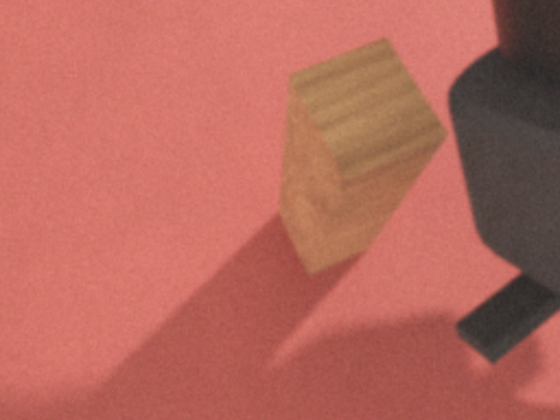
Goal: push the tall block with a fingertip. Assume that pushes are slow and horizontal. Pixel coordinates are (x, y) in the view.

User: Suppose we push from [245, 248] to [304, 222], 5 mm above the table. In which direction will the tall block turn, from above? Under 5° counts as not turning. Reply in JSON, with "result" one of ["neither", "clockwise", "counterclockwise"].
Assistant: {"result": "clockwise"}
